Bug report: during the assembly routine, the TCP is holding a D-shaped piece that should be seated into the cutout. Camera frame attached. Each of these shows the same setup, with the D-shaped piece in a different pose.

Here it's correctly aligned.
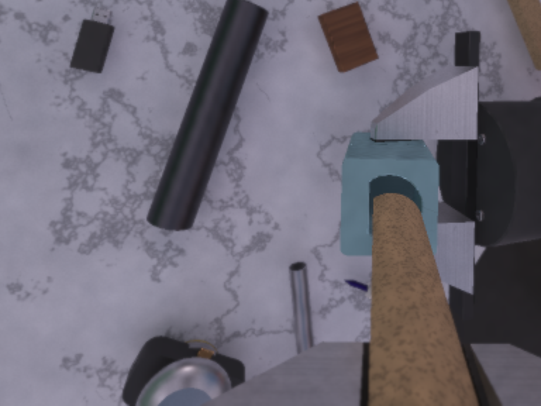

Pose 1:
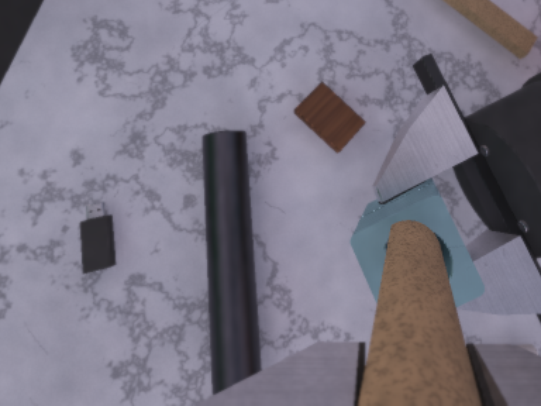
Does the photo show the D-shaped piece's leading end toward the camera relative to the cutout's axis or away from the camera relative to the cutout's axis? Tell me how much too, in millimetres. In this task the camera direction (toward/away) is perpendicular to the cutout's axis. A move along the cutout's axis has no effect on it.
5.4 mm toward
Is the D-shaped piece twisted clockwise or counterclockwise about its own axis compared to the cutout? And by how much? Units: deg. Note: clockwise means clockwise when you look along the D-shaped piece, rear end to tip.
27.1 degrees clockwise
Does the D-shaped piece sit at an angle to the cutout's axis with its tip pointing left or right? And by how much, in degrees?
0.4 degrees right
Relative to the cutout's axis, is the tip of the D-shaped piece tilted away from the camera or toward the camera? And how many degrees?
0.1 degrees away
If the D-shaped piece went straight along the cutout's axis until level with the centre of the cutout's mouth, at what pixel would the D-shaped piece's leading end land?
[408, 247]

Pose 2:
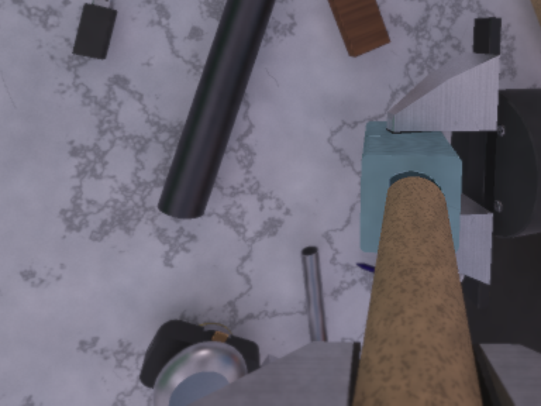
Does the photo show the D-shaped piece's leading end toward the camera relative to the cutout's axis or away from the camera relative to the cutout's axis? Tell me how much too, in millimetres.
3.5 mm toward
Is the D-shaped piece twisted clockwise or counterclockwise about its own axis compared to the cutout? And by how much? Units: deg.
22.6 degrees counterclockwise
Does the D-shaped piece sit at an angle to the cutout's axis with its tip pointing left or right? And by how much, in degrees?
5.5 degrees right
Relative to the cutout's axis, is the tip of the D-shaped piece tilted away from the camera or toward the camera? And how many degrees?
0.8 degrees toward
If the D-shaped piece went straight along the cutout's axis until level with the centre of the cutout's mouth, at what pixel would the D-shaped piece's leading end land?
[411, 194]

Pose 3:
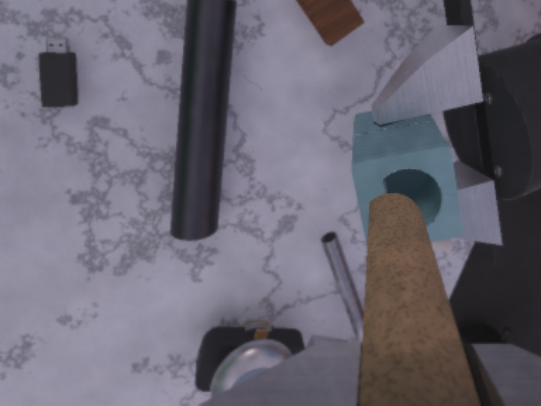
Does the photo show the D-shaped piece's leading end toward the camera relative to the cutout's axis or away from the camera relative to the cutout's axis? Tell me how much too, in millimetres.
0.7 mm away
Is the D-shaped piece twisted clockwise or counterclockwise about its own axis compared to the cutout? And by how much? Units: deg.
0.0 degrees
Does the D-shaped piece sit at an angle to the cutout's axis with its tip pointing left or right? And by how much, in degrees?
0.3 degrees right
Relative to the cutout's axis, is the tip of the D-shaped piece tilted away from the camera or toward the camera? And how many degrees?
10.5 degrees away
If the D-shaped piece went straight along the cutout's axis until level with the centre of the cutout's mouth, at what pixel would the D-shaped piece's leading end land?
[389, 206]

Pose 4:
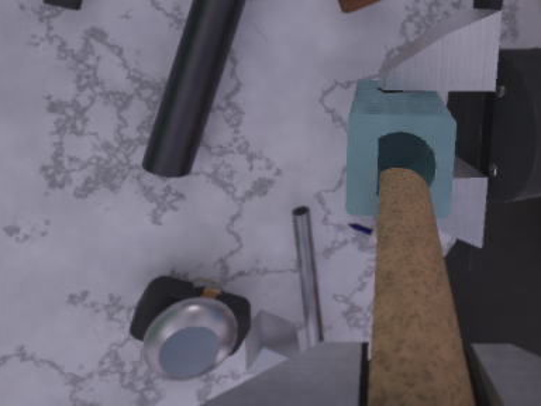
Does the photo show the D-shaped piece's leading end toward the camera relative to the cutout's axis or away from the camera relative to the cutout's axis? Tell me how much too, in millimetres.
8.3 mm away
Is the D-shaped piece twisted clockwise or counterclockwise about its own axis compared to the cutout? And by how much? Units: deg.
0.8 degrees counterclockwise
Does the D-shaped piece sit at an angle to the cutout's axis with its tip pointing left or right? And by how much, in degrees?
1.5 degrees right
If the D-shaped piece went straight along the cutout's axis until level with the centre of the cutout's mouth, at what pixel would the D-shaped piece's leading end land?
[397, 192]
